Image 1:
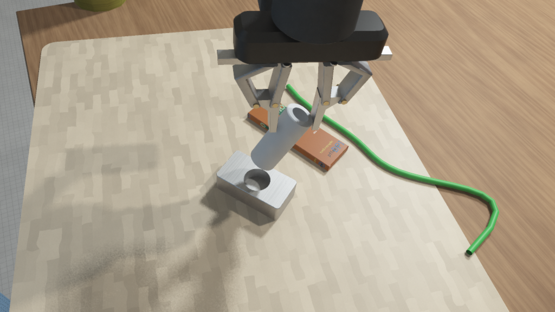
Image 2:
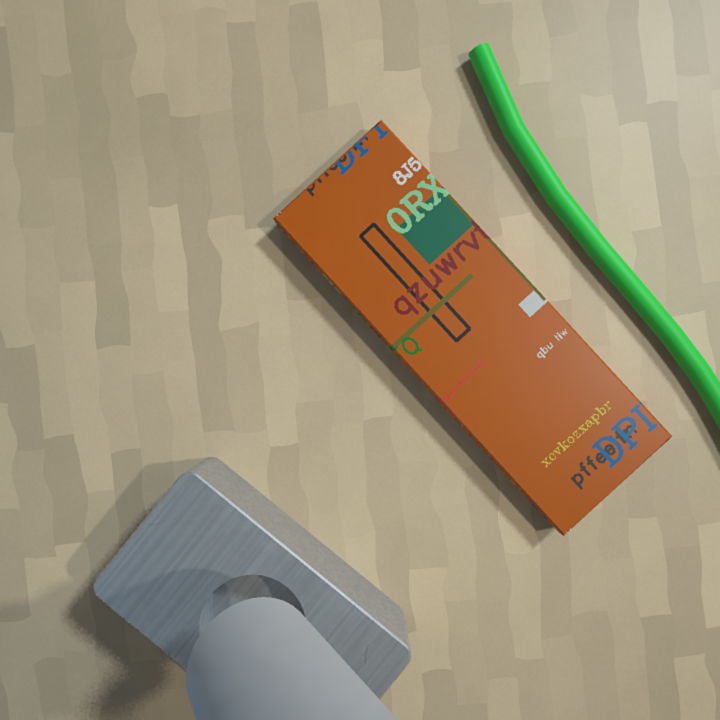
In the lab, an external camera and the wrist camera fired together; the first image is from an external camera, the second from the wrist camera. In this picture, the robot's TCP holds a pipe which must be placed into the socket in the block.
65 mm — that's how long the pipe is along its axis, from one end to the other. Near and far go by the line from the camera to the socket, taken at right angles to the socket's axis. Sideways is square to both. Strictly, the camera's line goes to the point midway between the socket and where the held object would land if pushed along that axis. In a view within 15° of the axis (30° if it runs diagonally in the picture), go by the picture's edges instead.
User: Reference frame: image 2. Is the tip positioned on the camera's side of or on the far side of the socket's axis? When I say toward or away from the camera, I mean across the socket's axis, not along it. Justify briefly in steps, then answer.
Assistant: Image 2: tip at [253, 664], socket at [252, 628]
Image 1: tip at [262, 159], socket at [257, 179]
Let g be the gap along the axis, d the offset away from image 2's camera, and s the offset to the right in image 2
s ≈ 2.8 mm
In image 2 it looks 5.8 mm out along the axis: 0.44 g + 0.9 d - 0.02 s = 5.8
In image 1 it looks 19.6 mm out along the axis: 0.57 g - 0.81 d - 0.13 s = 19.6
Solving: g = 26.1 mm, d = -6.3 mm
Answer: camera's side

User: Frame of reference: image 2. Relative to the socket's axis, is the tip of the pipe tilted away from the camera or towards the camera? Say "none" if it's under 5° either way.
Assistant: away

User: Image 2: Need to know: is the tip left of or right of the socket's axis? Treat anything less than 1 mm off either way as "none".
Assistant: right

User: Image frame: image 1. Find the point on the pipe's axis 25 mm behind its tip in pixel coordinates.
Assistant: [276, 143]

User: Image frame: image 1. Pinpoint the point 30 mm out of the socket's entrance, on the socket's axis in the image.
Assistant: [258, 161]

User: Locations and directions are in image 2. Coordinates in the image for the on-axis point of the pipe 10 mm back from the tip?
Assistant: [267, 688]

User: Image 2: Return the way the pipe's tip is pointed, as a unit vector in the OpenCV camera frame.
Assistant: [-0.43, 0.02, 0.90]

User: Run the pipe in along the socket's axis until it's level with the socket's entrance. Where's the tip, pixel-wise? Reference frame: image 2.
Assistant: [272, 608]

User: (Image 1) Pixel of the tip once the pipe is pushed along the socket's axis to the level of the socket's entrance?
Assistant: [261, 175]
